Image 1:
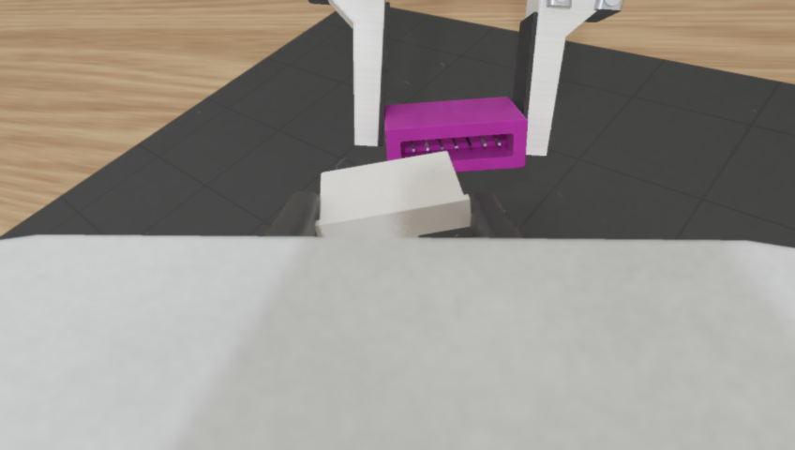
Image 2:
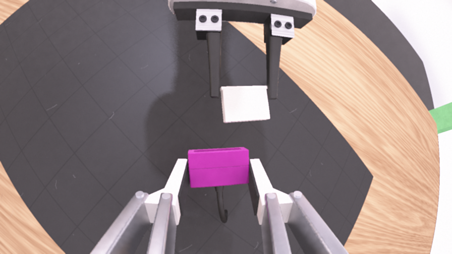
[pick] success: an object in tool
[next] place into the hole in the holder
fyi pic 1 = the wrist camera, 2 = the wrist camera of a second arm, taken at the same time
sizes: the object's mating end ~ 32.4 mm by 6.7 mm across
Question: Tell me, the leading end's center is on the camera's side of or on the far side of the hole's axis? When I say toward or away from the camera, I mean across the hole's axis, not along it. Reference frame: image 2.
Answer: Far side
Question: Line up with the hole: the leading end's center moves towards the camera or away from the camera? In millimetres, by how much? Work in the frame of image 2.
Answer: Towards, 1.4 mm
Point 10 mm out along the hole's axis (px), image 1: [462, 162]
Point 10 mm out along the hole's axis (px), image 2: [217, 135]
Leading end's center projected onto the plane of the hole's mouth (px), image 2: [248, 148]
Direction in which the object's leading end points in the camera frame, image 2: [0.09, 0.99, -0.07]
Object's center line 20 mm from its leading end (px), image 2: [244, 92]
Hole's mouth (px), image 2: [217, 150]
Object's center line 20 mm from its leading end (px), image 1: [393, 216]
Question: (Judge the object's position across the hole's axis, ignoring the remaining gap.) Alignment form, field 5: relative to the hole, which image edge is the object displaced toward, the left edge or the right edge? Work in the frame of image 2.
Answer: Right edge
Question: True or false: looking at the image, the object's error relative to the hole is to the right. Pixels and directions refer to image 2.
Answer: True
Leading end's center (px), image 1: [386, 172]
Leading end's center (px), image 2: [247, 120]
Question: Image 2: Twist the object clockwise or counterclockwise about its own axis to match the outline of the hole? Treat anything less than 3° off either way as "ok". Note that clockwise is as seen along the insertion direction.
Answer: Clockwise
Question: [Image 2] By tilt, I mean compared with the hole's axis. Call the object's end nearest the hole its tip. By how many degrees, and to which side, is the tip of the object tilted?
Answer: 4° to the right
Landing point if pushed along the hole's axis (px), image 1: [384, 145]
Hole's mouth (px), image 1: [457, 149]
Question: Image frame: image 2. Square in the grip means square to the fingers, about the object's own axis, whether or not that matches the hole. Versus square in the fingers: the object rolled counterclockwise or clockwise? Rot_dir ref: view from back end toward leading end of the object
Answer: Counterclockwise
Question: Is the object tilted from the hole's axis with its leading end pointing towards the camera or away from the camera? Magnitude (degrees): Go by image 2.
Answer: Towards, 6°
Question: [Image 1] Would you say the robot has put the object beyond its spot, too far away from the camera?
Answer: No
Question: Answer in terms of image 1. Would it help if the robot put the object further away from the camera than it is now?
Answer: Yes
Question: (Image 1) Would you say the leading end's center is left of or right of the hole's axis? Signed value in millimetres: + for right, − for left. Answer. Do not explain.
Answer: -20.3
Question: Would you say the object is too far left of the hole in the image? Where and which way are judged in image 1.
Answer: Yes
